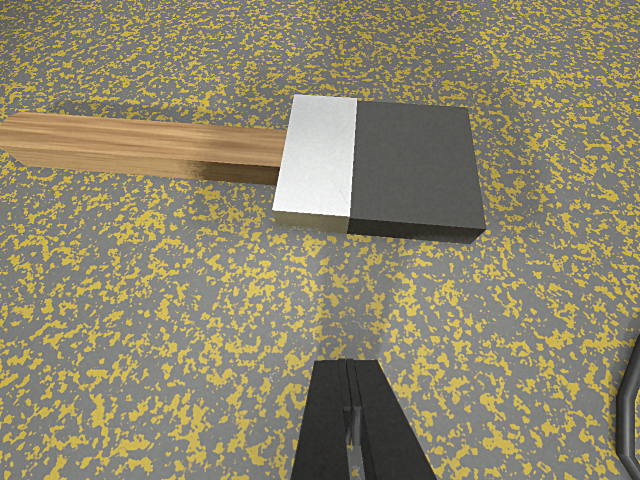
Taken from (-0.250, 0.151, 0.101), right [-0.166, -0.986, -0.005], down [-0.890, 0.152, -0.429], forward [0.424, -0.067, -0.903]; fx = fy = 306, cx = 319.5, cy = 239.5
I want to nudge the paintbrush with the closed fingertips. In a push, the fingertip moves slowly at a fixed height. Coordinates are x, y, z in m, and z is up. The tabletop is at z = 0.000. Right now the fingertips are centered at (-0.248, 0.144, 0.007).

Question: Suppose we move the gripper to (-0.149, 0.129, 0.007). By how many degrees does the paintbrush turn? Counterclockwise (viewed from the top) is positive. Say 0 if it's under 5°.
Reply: 25

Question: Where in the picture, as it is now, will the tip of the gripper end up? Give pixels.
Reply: (332, 117)

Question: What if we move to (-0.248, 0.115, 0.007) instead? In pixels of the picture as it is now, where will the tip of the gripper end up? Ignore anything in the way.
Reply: (444, 355)

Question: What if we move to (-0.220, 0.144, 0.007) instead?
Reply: (327, 281)

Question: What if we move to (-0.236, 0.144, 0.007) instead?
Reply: (337, 332)

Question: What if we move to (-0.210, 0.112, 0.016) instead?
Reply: (423, 223)
